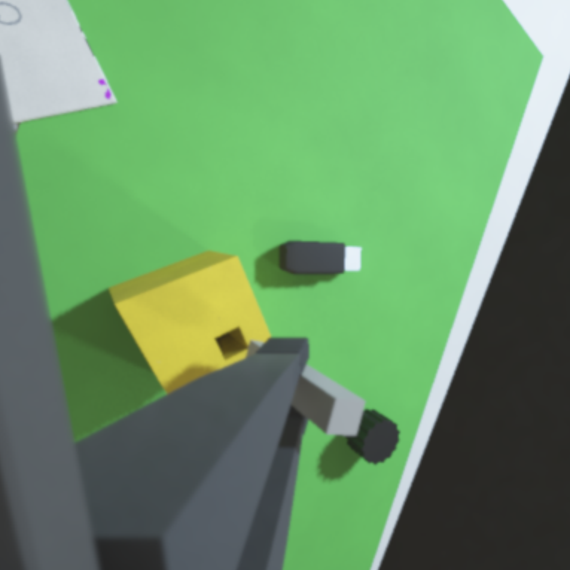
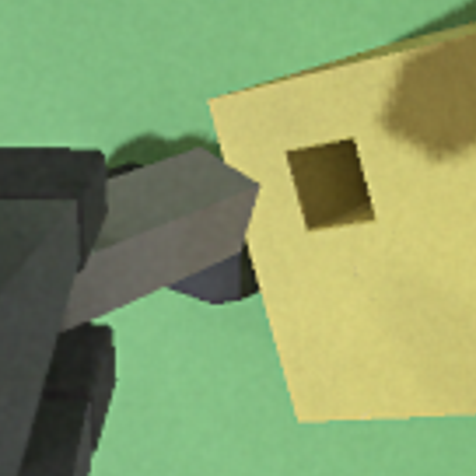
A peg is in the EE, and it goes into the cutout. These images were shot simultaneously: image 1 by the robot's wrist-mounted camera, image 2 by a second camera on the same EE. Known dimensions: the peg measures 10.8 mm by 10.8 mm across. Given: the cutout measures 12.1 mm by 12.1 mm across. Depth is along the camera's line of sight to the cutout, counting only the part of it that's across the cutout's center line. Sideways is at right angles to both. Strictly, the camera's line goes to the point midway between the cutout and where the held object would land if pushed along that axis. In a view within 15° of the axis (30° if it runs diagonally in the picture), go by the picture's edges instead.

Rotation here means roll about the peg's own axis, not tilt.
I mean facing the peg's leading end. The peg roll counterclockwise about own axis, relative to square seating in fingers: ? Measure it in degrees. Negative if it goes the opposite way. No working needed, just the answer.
18.8
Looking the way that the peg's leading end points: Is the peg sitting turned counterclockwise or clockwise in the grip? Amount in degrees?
Clockwise, 18.8°
